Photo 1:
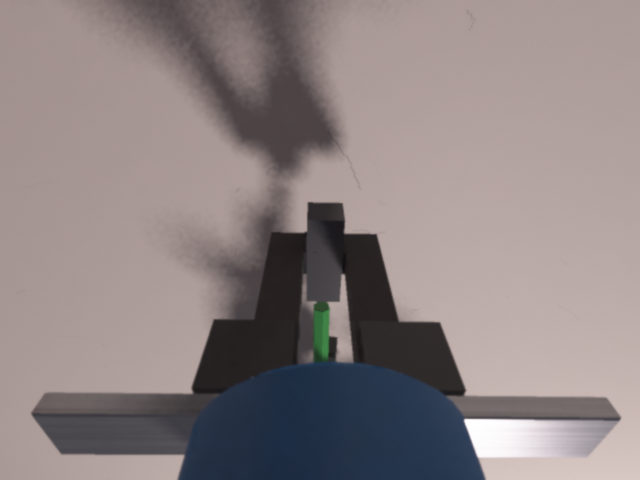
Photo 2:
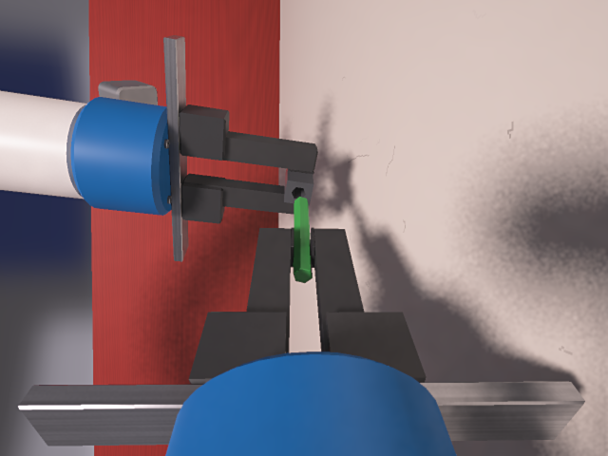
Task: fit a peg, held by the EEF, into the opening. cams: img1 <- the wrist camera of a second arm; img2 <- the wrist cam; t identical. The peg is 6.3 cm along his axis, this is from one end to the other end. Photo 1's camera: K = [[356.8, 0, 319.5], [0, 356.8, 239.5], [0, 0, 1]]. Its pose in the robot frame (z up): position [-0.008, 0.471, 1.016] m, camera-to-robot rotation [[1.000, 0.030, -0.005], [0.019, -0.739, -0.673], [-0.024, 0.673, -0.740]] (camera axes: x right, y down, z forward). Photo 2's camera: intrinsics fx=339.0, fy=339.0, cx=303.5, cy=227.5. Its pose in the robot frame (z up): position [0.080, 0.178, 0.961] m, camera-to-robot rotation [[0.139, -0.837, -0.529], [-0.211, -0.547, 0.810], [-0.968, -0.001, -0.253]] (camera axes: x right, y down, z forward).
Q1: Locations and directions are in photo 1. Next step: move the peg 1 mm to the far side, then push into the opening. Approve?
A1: Not yet. That move goes the wrong way. Twist the peg 9 degrees counterclockwise, as seen from its tail end. Move the peg 1 mm to the near side. Then slide it straight in.
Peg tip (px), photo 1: (321, 305)
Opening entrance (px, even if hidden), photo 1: (322, 290)
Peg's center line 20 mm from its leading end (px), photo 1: (320, 337)
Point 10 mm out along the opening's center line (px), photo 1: (322, 307)
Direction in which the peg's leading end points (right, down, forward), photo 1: [0.01, -0.86, -0.51]
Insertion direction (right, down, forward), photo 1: [0.02, -0.85, -0.52]
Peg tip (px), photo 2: (301, 202)
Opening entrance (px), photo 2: (298, 193)
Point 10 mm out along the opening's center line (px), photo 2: (298, 201)
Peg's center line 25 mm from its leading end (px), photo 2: (301, 226)
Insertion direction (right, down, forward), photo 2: [-0.02, -0.54, 0.84]
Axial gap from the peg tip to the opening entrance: 10 mm
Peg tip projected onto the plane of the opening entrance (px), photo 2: (301, 194)
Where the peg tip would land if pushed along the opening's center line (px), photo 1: (322, 288)
